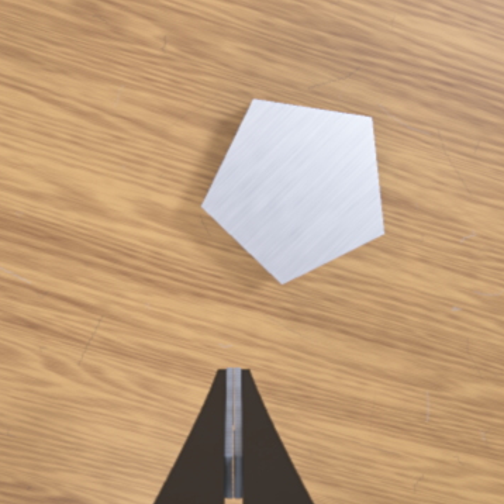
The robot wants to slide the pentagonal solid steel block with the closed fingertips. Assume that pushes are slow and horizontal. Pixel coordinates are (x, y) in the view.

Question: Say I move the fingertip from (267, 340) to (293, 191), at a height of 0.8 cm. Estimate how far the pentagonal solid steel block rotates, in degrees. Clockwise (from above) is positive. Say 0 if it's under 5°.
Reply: 0
